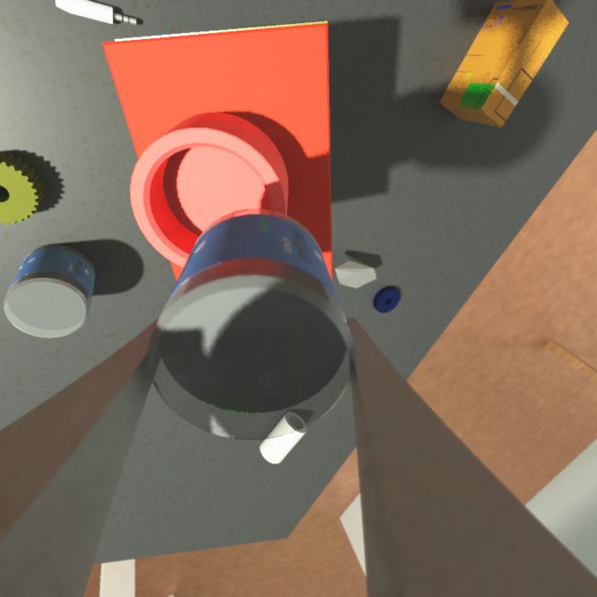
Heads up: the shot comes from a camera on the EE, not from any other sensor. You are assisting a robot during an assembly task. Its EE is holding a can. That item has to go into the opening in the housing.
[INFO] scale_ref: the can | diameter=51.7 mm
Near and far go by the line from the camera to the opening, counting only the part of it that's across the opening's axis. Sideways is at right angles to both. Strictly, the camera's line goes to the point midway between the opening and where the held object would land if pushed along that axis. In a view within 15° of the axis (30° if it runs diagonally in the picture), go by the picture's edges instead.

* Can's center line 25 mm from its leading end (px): (256, 305)

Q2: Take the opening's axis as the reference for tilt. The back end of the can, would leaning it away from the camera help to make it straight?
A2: Yes

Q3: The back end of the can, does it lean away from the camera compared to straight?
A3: No
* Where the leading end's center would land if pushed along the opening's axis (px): (264, 236)

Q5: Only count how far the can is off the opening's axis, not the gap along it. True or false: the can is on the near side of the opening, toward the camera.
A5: False

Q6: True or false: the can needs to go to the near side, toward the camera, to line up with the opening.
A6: True
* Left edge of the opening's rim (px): (148, 189)
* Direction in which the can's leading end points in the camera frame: [-0.08, -0.48, 0.87]
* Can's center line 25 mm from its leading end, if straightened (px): (251, 313)
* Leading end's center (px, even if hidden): (258, 273)
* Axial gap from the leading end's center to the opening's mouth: 32.4 mm

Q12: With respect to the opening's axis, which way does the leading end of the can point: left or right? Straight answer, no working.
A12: Left

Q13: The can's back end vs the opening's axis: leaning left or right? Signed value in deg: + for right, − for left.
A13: 2
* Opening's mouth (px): (209, 211)
